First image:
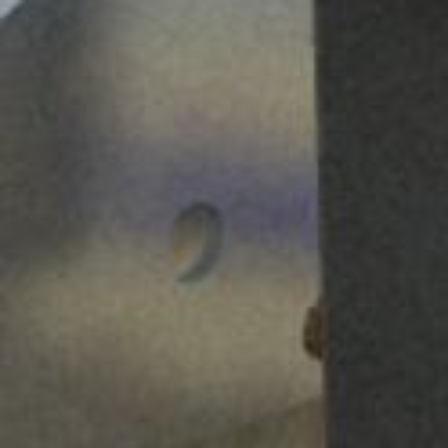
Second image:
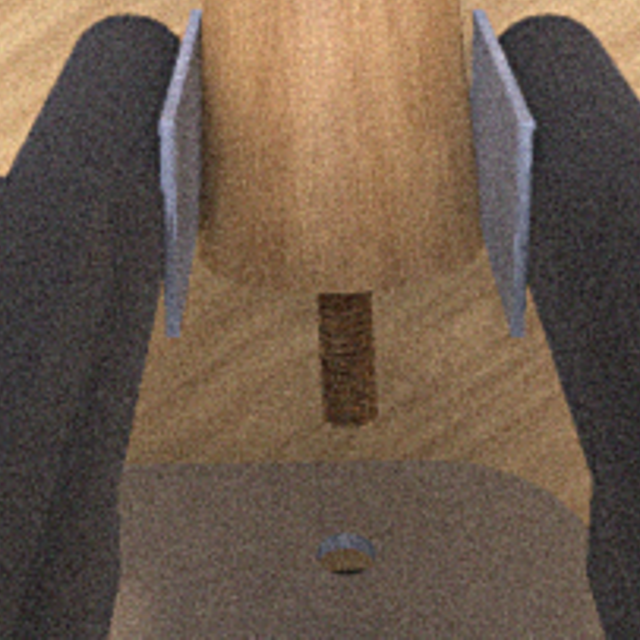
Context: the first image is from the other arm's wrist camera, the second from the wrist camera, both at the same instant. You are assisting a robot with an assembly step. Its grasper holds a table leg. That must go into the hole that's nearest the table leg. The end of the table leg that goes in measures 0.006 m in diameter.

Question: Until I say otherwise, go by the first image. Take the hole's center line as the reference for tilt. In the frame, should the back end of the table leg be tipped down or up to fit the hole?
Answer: up
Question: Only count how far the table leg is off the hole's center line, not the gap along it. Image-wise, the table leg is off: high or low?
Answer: Low
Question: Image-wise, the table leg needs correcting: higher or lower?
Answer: Higher
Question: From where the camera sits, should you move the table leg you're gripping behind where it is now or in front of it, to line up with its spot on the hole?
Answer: In front
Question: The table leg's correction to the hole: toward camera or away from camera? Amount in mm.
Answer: Toward camera, 0.6 mm.
